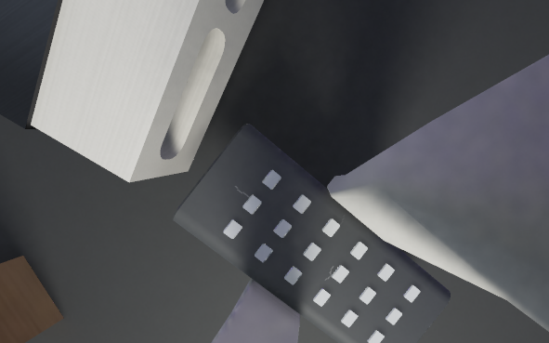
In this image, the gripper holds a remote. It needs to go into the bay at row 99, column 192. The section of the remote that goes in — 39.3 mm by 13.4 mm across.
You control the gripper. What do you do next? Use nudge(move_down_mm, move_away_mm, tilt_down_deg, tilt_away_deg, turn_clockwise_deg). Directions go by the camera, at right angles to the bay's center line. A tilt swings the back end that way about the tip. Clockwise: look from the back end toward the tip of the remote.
nudge(-16.0, -6.4, -8, -4, -17)

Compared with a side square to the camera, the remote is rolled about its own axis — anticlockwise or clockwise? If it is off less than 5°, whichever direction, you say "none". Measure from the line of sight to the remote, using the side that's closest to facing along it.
none

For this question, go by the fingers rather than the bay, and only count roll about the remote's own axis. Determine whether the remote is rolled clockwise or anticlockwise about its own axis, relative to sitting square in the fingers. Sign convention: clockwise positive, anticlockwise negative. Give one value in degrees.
11.9

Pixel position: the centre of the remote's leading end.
x=211, y=171

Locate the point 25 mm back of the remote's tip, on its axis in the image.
x=272, y=220

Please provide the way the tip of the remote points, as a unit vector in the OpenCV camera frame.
[-0.77, -0.61, -0.16]

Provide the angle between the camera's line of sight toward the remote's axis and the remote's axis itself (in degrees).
78.2°

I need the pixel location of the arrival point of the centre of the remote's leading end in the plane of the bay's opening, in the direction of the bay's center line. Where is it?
x=175, y=150

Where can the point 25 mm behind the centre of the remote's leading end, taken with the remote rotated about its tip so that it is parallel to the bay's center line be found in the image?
x=278, y=212
